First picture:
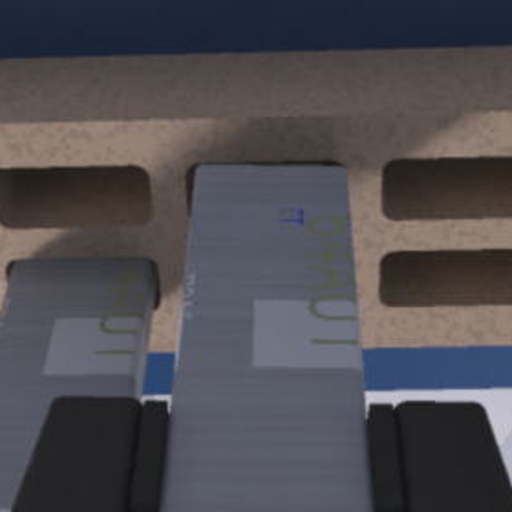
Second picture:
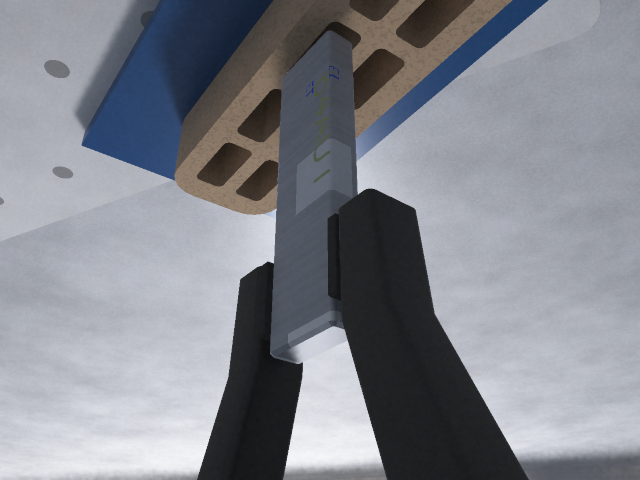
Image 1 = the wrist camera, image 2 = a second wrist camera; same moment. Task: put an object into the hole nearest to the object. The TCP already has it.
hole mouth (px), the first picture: [266, 193]
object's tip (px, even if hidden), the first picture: [271, 188]
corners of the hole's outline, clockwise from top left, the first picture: [183, 163], [346, 159], [346, 222], [188, 225]
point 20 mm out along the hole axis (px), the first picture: [264, 274]
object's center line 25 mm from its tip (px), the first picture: [269, 294]
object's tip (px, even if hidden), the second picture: [316, 60]
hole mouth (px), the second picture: [322, 56]
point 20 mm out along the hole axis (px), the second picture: [323, 119]
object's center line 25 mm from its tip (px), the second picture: [315, 142]
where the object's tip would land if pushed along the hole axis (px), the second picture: [316, 50]
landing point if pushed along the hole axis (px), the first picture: [271, 175]

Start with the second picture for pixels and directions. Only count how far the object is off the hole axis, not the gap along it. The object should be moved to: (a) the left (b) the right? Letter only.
b

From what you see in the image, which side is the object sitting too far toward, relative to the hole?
The left

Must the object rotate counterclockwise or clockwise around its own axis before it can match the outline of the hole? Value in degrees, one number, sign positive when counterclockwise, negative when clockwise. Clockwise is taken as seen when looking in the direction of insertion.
+2

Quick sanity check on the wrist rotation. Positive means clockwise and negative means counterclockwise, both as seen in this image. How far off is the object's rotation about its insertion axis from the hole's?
2°

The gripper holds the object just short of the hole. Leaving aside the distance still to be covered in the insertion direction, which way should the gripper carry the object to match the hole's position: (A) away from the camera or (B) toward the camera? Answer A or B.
A

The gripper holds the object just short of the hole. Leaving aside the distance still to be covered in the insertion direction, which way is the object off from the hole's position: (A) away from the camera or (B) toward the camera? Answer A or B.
B

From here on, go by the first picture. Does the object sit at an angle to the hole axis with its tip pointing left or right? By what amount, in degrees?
0 degrees

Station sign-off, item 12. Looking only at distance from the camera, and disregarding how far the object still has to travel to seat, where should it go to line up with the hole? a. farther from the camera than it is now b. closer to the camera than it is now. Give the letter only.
a

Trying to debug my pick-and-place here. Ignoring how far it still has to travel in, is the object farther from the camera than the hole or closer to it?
Closer
